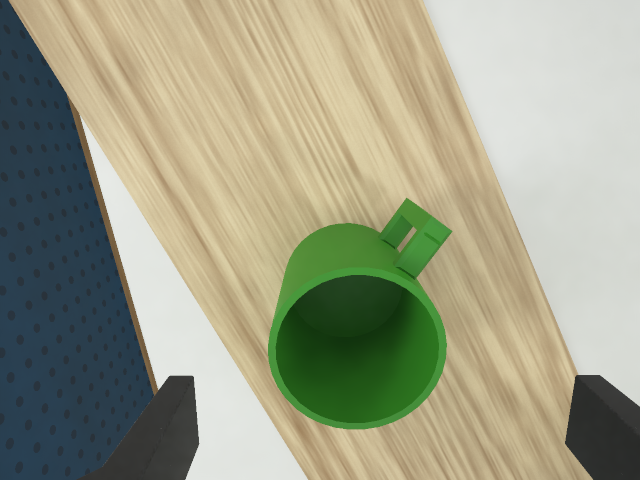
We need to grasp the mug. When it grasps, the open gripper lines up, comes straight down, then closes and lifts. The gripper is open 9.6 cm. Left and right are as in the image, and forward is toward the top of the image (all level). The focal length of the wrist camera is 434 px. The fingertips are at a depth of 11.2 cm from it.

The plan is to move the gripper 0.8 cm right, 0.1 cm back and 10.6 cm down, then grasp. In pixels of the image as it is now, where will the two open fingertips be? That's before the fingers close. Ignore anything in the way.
(272, 278) and (466, 278)

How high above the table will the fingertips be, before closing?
6.5 cm

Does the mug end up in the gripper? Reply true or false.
true

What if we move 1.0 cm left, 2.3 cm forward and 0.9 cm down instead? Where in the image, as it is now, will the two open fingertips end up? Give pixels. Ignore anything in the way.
(163, 313) and (526, 313)

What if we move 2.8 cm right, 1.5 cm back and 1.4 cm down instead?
(305, 427) and (629, 427)

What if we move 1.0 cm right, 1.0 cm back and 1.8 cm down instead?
(248, 402) and (564, 402)
